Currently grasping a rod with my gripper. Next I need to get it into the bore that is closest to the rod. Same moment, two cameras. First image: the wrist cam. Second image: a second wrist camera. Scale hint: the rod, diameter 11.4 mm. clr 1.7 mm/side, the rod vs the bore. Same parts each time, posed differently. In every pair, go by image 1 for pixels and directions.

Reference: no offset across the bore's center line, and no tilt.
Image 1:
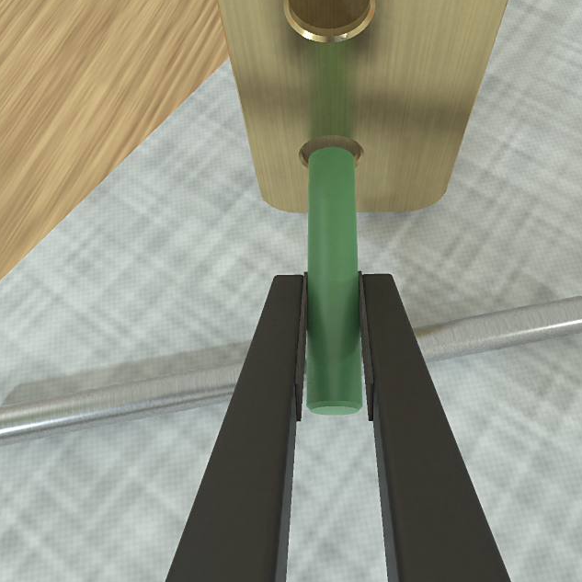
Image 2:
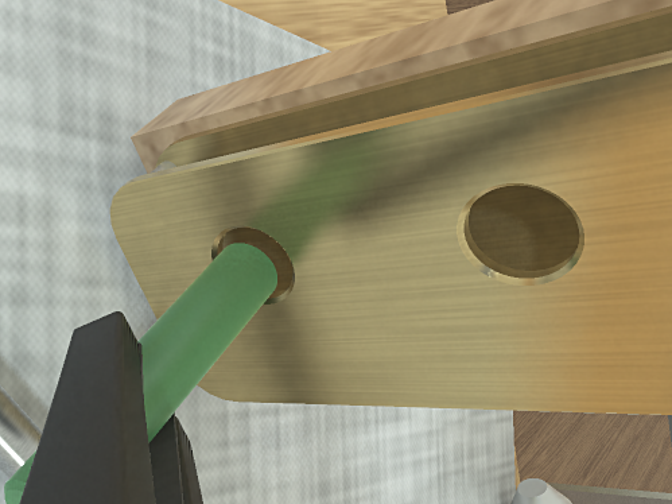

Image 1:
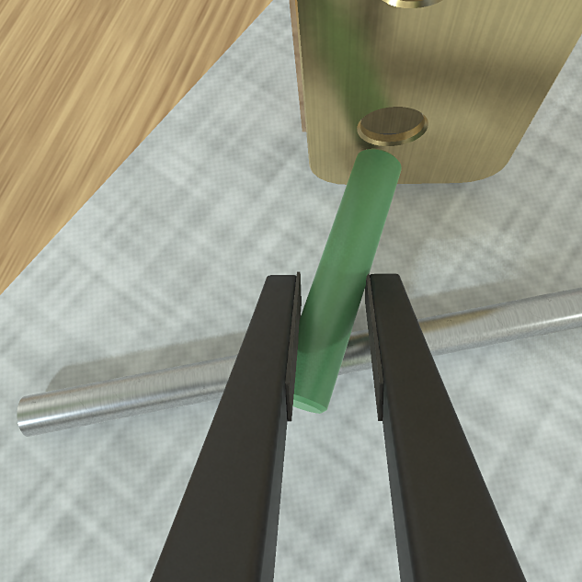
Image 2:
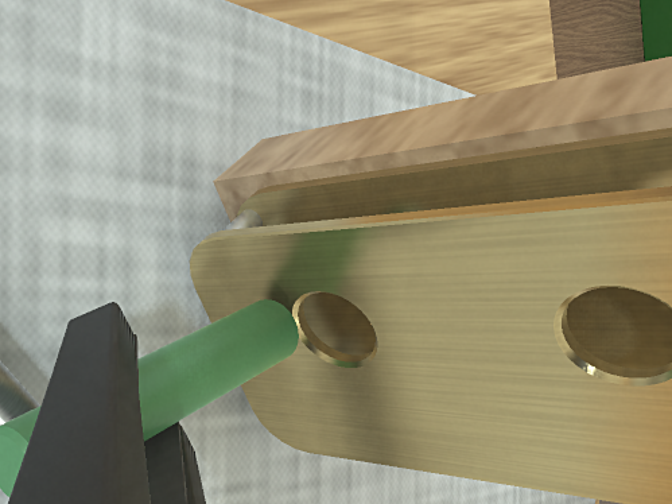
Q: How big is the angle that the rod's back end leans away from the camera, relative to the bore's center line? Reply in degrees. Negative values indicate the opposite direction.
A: -6.1
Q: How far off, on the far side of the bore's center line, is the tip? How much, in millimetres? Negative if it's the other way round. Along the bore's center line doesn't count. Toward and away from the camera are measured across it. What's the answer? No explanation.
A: 10
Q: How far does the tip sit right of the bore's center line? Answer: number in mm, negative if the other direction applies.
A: -3
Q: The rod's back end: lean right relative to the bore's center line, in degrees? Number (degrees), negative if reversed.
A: -17.4
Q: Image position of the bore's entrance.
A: (392, 127)
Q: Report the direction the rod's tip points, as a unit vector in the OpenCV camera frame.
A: [0.31, -0.87, 0.39]

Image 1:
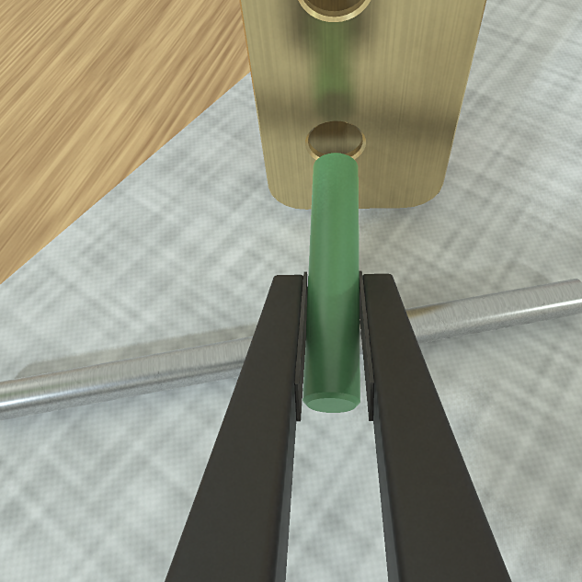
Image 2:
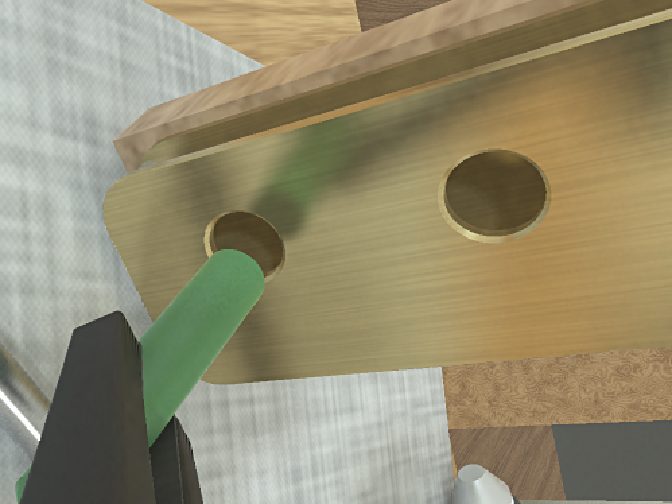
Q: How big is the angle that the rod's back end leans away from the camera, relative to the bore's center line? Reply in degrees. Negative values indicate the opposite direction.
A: 1.9
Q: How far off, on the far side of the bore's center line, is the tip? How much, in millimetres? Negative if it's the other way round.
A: -3
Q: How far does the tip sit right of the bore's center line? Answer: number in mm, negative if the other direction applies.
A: 0
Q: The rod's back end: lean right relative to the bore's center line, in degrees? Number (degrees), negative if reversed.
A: -1.6
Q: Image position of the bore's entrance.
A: (335, 143)
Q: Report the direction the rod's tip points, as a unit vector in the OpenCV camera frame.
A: [0.03, -0.85, 0.53]

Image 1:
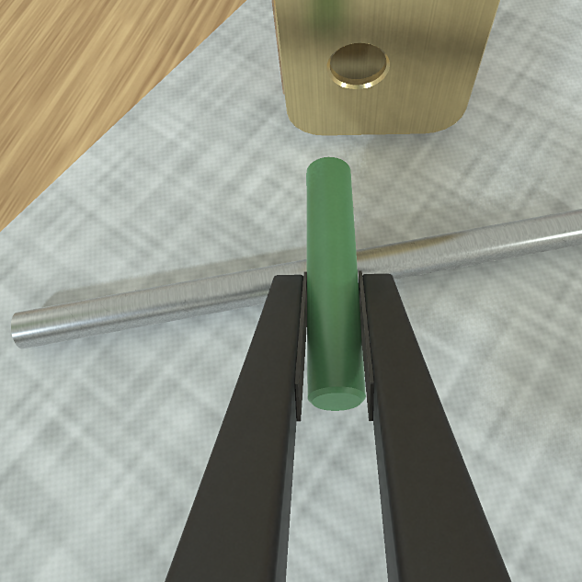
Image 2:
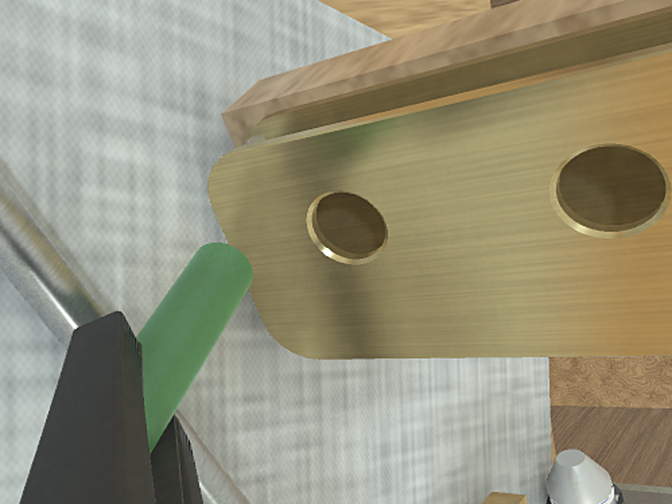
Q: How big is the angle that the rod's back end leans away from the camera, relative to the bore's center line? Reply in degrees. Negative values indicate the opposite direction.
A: -9.3
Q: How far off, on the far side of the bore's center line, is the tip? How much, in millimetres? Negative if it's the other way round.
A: 10
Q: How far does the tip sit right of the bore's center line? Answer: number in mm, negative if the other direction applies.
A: -8
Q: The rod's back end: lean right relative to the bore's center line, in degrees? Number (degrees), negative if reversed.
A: 1.4
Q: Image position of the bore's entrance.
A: (358, 67)
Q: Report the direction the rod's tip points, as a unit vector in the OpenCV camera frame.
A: [-0.01, -0.82, 0.58]

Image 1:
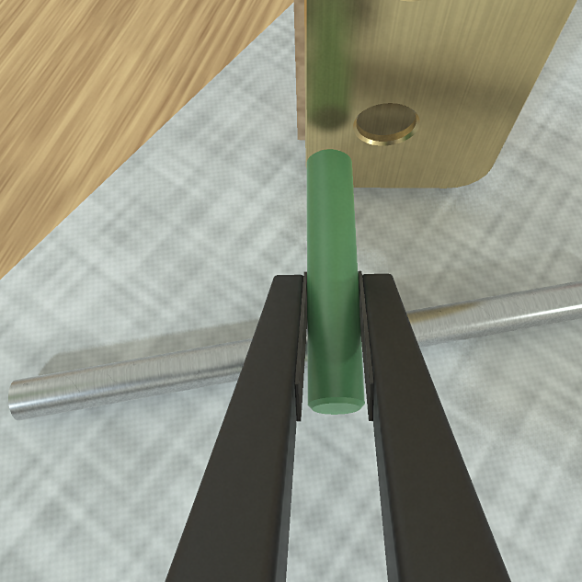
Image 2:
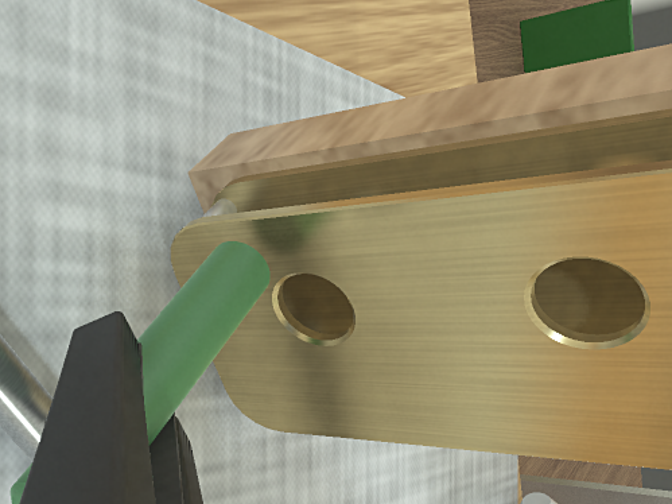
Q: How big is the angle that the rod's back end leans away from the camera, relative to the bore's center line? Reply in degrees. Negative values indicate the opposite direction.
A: -2.5
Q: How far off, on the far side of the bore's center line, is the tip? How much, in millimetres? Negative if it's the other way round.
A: 5
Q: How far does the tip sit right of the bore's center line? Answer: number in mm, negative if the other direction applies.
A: -14
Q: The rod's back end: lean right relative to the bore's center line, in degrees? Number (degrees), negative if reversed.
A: 1.0
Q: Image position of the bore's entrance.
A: (386, 125)
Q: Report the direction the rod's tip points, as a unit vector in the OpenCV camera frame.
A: [-0.01, -0.88, 0.48]

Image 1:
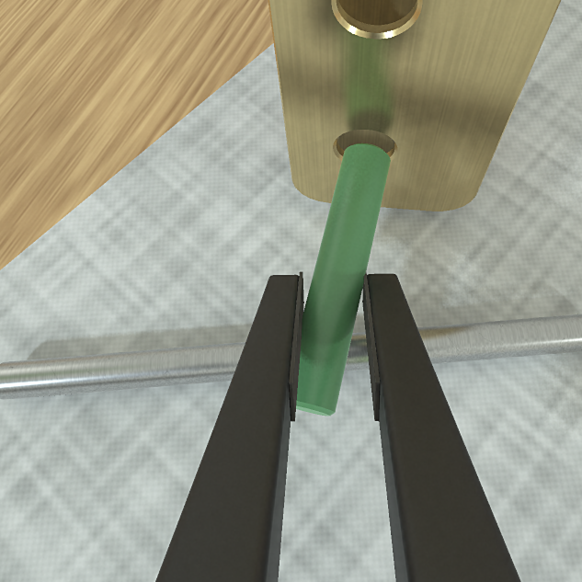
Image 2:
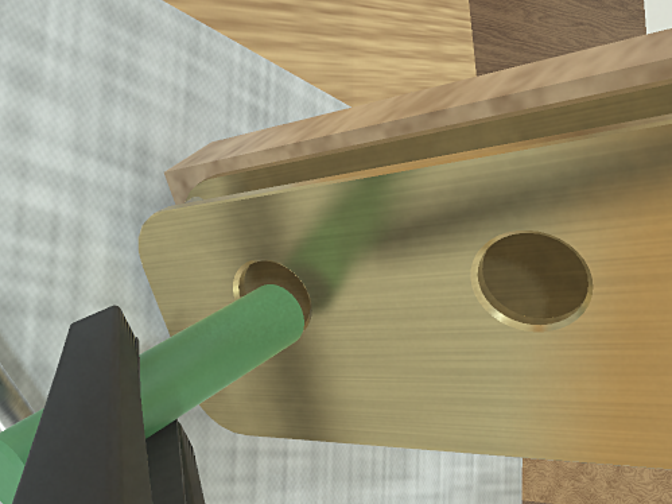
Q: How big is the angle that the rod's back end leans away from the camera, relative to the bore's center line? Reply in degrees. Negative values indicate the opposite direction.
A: 4.4
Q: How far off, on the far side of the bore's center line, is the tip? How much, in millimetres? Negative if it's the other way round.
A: -4
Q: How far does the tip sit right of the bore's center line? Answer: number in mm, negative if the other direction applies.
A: 1
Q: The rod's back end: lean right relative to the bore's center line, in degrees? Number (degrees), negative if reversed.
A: -7.3
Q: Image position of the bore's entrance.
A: (365, 149)
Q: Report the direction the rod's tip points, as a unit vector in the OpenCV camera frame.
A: [0.23, -0.91, 0.33]
